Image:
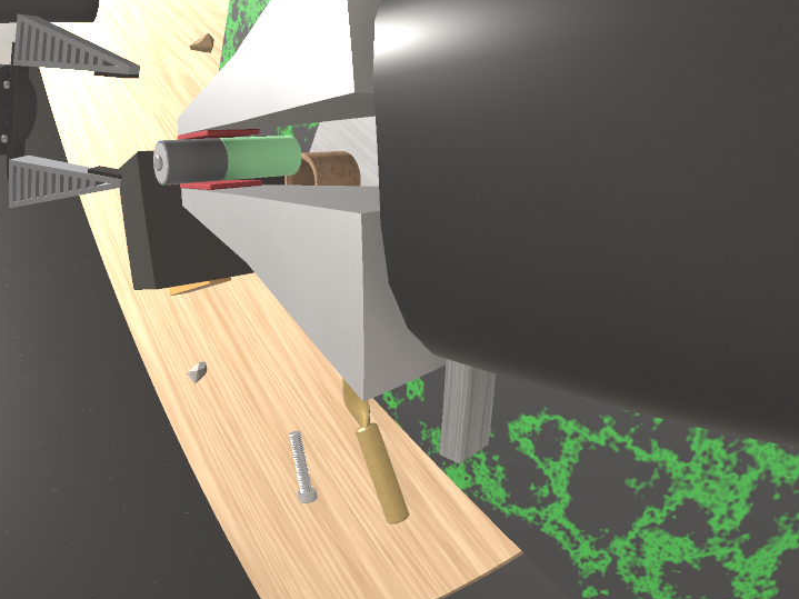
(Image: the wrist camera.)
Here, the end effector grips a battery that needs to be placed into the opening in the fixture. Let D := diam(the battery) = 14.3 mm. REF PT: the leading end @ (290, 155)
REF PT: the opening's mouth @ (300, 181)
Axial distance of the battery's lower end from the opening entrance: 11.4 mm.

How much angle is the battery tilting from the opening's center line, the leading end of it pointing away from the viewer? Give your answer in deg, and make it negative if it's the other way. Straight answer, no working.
0
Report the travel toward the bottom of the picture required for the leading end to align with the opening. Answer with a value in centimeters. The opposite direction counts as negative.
+1.01
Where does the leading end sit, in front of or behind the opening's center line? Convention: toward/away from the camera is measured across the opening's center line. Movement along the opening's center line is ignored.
in front
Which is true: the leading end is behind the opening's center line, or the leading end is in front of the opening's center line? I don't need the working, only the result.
in front
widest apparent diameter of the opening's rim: 41 px
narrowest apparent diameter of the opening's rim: 24 px
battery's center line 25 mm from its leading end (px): (229, 158)
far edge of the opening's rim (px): (288, 182)
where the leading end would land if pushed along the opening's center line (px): (315, 153)
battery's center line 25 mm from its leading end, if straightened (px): (229, 158)
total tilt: 0°
